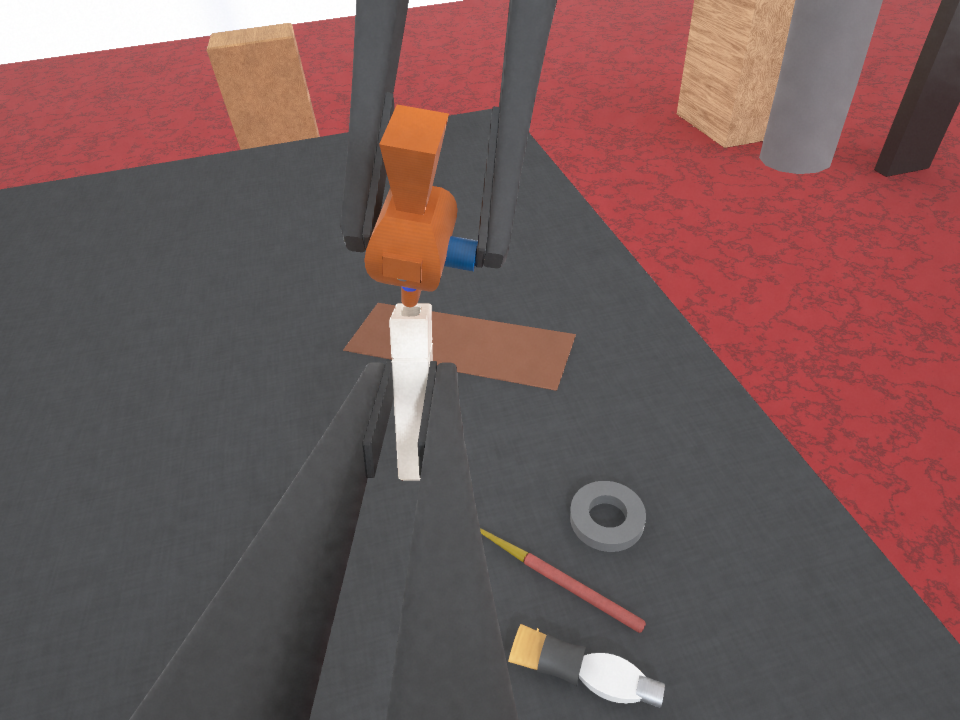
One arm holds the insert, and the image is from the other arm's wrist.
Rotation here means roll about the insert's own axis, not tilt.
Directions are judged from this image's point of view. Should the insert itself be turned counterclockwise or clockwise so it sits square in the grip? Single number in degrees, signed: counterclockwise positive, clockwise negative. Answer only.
4.9
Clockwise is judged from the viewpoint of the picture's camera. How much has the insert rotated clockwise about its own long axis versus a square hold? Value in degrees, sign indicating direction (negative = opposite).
4.9
